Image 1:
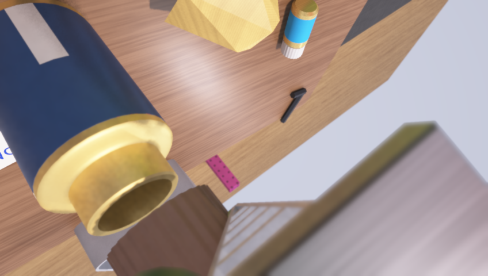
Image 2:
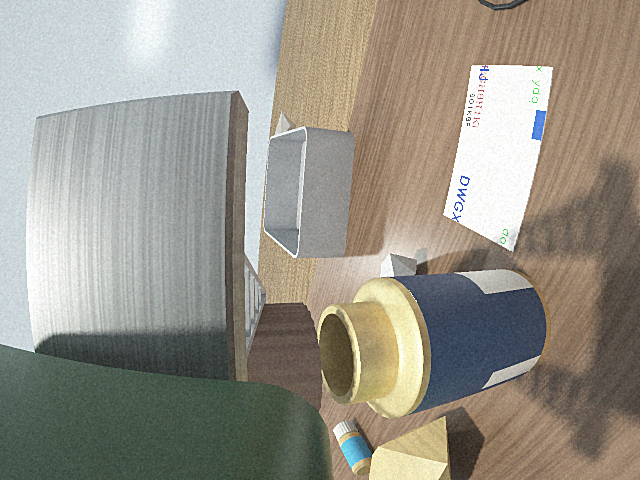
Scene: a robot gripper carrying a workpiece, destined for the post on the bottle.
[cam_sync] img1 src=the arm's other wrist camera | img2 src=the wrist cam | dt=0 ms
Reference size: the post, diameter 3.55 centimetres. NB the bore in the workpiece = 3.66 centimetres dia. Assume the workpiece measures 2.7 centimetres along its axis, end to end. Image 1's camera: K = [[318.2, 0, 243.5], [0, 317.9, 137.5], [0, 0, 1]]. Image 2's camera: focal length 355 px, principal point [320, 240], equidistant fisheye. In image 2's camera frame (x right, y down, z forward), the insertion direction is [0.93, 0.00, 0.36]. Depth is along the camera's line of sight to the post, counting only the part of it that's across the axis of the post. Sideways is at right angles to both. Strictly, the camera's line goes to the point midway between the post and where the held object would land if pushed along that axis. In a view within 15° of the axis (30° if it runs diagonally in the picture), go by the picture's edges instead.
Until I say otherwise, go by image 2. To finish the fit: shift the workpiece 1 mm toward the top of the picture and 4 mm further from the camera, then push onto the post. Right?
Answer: No. That move goes the wrong way. Swing the workpiece's rear end 4° nearer to the camera, pivoting on its leading end. Move the workpiece 1 mm toward the top of the picture and 4 mm nearer to the camera. Then push it straight on.

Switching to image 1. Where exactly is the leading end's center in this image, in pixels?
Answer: [161, 222]

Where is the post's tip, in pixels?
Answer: [137, 205]

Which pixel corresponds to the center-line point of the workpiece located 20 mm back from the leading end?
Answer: [194, 268]

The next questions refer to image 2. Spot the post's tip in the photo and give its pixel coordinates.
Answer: [334, 355]

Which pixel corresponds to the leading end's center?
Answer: [304, 362]

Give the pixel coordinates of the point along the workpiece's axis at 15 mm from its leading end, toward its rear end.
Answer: [260, 365]

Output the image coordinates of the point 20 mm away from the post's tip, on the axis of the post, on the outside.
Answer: [277, 361]

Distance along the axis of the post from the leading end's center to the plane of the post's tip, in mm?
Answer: 10 mm

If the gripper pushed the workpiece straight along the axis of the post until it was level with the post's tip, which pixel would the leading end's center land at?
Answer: [330, 359]

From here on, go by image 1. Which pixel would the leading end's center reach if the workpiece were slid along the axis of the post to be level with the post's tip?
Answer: [147, 201]

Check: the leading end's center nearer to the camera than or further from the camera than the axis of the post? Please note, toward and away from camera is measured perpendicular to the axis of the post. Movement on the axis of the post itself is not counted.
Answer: Further

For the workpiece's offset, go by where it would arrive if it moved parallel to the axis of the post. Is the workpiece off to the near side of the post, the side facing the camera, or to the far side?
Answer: far
